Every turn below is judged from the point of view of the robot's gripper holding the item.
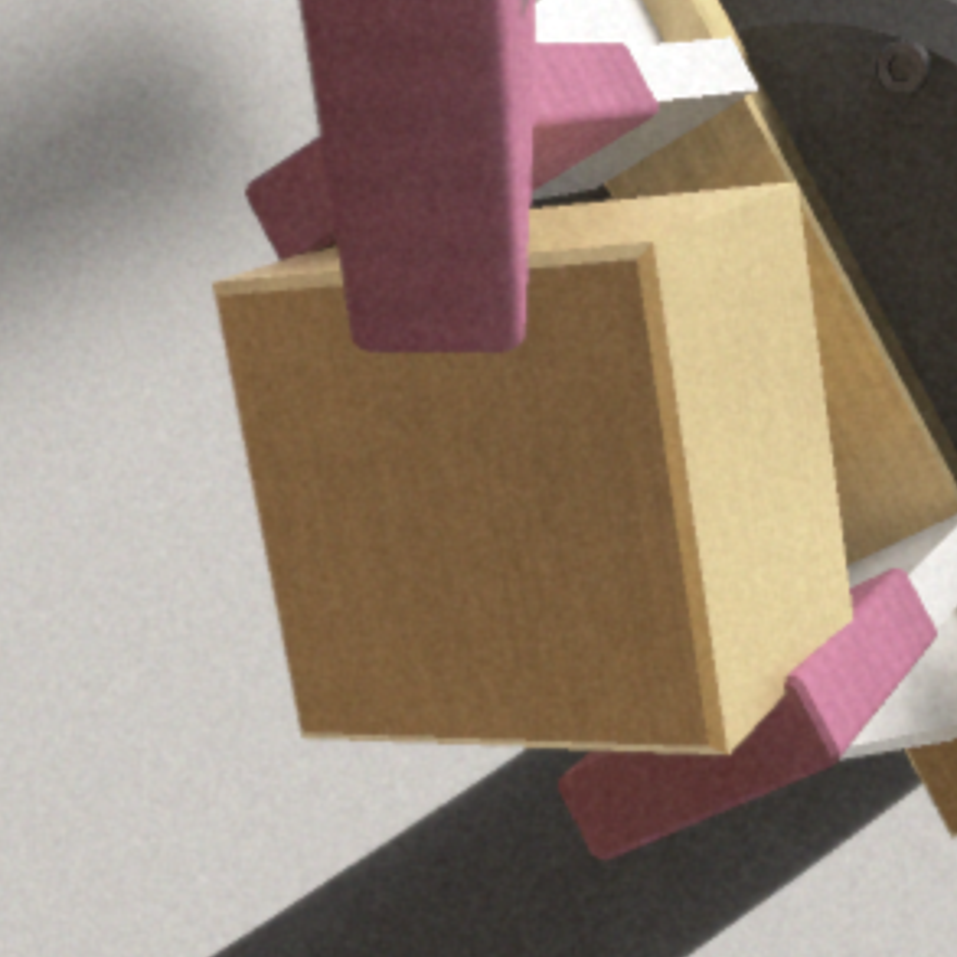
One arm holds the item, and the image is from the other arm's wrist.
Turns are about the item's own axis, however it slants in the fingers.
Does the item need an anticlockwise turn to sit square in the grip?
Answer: no
